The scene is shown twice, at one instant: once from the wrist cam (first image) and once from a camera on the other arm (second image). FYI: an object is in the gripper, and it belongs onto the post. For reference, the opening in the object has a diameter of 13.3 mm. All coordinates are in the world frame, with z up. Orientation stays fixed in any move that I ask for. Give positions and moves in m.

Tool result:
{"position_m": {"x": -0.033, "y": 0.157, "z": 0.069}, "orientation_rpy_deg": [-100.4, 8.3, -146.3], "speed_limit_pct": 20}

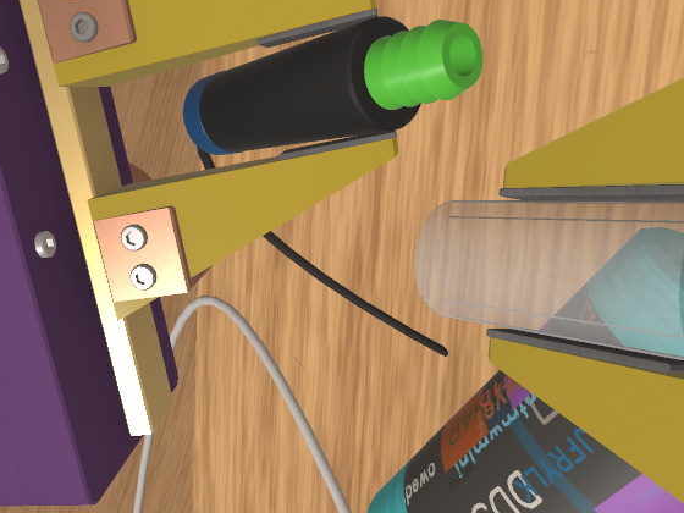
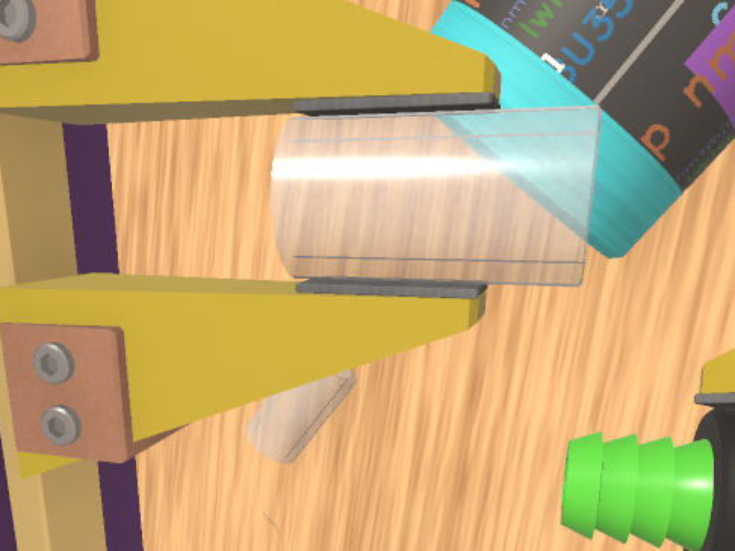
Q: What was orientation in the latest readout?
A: [-100.4, 8.3, -146.3]
